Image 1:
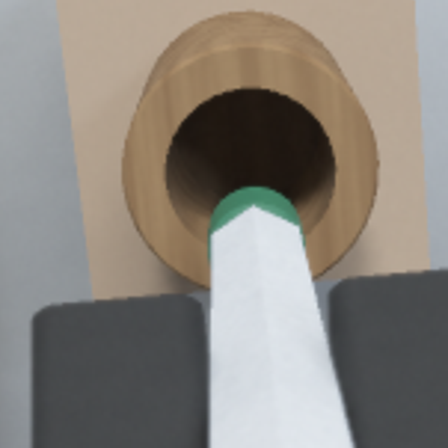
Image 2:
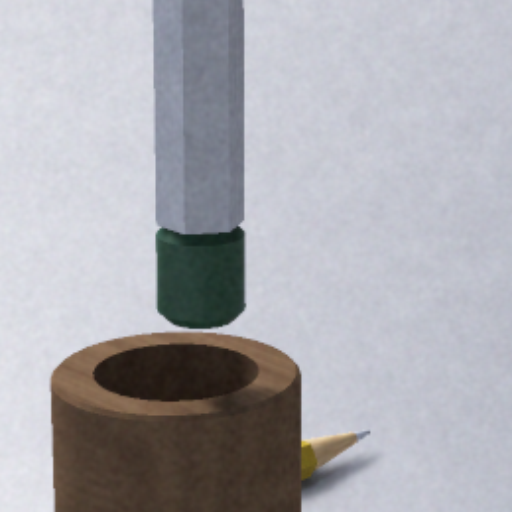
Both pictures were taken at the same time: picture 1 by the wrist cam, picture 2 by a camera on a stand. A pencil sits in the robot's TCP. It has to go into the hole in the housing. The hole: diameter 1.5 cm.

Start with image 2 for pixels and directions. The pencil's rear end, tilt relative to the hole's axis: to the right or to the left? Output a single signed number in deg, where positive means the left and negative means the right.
0
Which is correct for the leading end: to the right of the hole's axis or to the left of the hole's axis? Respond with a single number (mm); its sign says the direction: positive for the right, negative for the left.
+2
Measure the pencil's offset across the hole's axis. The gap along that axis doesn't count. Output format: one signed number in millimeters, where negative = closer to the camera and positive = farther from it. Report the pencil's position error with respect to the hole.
-3
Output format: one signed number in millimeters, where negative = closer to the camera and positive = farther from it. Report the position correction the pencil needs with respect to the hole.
3
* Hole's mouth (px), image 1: (250,173)
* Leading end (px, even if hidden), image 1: (254,230)
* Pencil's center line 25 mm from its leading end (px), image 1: (263,308)
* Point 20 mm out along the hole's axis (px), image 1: (254,223)
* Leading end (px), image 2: (201,318)
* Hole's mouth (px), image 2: (176,371)
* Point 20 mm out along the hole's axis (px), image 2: (173,159)
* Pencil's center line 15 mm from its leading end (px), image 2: (199,155)
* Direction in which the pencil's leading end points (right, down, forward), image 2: [-0.03, 0.96, 0.27]
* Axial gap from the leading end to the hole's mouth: 6 mm
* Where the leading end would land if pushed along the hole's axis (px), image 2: (202,382)
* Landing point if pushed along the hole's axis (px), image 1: (253,215)
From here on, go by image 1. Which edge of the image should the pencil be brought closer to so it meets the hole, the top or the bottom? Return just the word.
top
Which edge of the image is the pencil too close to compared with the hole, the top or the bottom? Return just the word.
bottom
